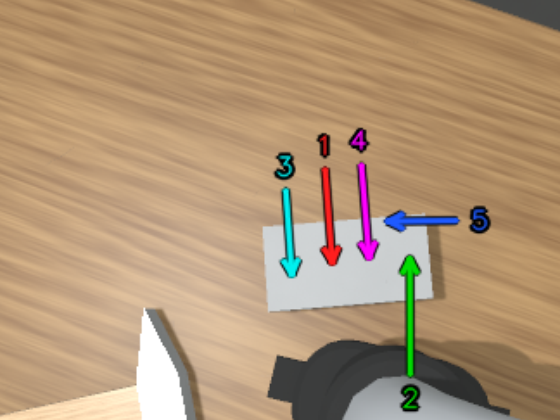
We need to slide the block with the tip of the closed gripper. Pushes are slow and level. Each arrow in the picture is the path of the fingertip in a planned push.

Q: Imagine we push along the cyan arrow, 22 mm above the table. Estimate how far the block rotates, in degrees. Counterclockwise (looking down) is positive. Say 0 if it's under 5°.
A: 31
